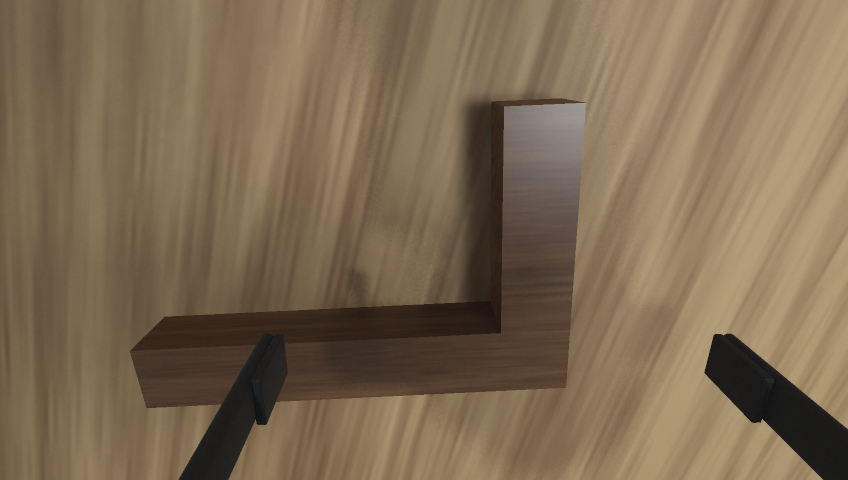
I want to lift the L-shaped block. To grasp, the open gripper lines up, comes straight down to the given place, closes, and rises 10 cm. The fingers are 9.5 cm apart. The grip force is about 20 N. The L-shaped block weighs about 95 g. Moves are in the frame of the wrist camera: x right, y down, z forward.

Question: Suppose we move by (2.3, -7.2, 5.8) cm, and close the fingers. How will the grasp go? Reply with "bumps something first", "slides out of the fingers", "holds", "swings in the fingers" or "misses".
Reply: holds

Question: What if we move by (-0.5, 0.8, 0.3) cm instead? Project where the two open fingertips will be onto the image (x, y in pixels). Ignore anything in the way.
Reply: (269, 385) and (679, 384)

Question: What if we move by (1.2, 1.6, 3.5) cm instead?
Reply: (360, 378) and (677, 377)
